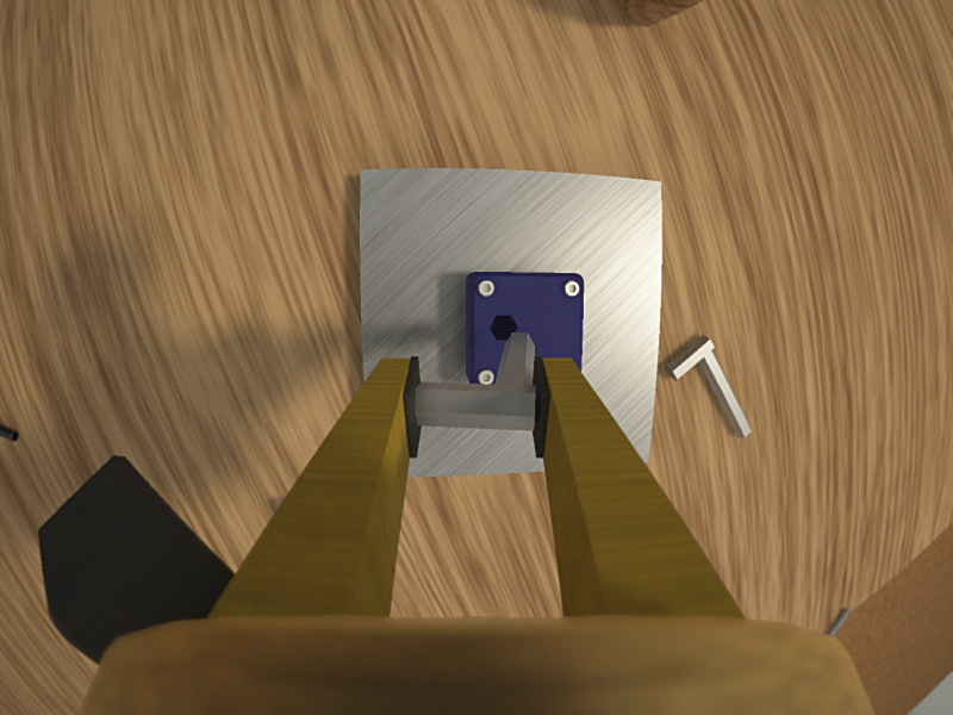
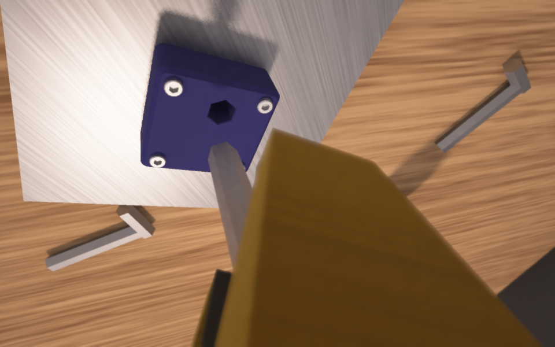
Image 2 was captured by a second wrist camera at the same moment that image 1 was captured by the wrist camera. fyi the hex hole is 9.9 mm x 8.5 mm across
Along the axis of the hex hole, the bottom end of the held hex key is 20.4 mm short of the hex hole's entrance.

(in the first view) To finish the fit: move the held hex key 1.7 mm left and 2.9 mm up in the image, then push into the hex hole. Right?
No. Tilt the held hex key's tail end 12.6° right and 4.8° up in the image, pivoting on its leading end. Then make that move, and push it straight in.
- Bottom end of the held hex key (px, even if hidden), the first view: [519, 344]
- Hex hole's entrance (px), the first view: [503, 327]
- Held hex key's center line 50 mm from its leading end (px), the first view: [512, 400]
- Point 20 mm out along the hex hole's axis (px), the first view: [514, 334]
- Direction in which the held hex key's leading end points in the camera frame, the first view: [0.12, -0.26, 0.96]
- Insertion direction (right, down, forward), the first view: [-0.10, -0.17, 0.98]
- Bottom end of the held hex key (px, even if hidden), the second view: [222, 154]
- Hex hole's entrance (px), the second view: [221, 112]
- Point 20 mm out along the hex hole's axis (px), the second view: [233, 150]
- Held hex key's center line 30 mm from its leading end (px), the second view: [241, 215]
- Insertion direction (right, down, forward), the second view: [-0.28, -0.69, 0.67]
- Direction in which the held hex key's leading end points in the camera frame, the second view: [-0.28, -0.51, 0.81]
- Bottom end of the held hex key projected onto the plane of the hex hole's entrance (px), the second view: [212, 115]
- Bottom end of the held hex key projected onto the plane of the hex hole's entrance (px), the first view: [508, 335]

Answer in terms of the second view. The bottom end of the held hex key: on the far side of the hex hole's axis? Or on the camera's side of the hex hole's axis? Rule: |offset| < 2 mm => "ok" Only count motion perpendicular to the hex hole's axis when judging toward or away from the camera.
ok

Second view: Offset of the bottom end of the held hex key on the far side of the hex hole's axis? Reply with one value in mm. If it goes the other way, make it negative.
+0.1
